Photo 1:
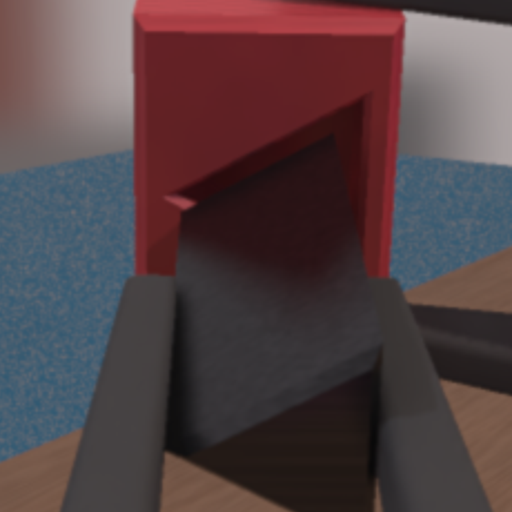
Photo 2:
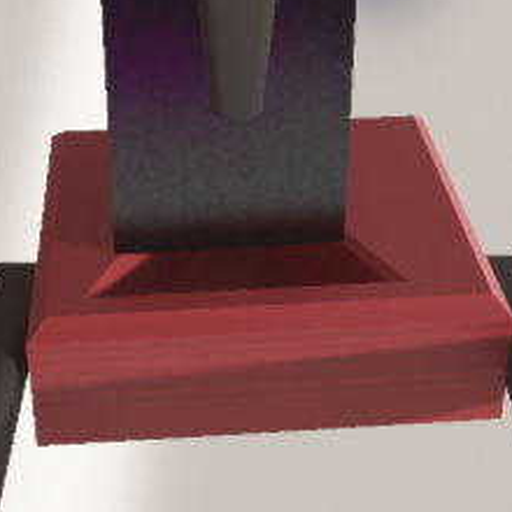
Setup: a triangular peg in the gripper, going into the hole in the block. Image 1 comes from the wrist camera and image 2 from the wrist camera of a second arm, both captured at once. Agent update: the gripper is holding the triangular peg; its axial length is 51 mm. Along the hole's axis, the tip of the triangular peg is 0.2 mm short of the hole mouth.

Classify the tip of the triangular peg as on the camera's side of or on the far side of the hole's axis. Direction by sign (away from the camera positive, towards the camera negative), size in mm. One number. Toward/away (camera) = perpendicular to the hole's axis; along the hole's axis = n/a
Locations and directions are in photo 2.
2.5
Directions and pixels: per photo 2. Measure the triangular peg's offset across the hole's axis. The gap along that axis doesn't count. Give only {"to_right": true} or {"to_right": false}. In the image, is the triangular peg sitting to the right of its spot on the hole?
{"to_right": false}
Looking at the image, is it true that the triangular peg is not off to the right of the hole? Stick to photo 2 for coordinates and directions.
Yes
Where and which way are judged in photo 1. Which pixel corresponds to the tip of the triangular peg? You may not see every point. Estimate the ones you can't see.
(280, 207)
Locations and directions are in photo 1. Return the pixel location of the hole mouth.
(298, 198)
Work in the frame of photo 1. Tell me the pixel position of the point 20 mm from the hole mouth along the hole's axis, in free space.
(308, 274)
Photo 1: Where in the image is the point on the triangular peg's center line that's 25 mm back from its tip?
(290, 307)
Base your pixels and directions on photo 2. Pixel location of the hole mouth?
(238, 230)
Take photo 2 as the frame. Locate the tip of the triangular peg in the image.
(224, 215)
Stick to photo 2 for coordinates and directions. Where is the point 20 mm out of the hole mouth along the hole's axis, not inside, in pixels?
(238, 79)
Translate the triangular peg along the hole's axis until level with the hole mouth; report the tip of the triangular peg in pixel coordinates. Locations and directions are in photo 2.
(224, 216)
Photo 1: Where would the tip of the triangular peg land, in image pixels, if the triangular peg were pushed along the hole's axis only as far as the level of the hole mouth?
(280, 207)
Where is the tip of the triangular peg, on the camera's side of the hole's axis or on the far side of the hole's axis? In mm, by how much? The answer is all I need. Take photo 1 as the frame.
1.0 mm to the far side
